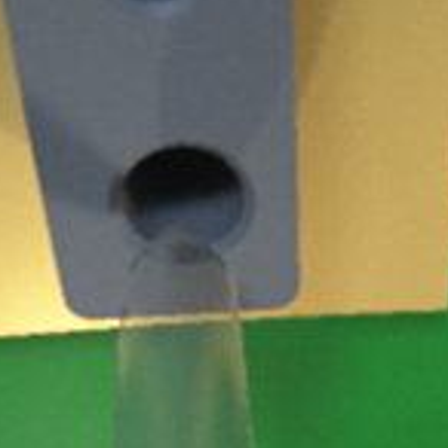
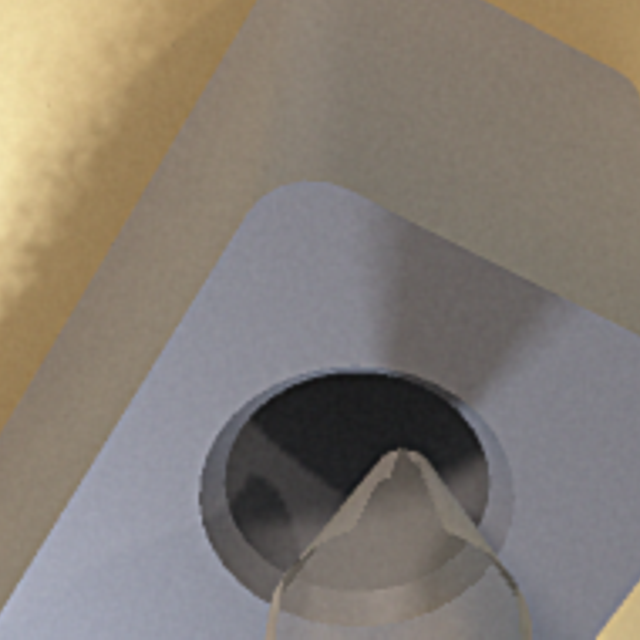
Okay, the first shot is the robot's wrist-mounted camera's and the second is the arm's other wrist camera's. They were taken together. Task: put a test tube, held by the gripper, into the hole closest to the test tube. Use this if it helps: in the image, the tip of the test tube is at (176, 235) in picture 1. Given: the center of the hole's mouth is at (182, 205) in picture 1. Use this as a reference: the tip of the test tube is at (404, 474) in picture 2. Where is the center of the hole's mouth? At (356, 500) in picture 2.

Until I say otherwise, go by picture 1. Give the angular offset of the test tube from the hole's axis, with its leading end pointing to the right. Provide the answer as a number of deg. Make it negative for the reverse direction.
-2.3
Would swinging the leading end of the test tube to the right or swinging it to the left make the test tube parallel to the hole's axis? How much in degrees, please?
2.3° right
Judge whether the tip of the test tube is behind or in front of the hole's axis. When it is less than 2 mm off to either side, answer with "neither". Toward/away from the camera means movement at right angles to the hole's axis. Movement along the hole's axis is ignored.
Behind
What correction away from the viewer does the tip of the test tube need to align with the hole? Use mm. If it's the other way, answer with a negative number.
-5
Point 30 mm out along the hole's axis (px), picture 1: (178, 308)
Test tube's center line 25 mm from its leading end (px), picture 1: (179, 321)
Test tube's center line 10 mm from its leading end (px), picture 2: (401, 566)
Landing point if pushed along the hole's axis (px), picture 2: (403, 460)
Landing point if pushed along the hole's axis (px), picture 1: (177, 230)
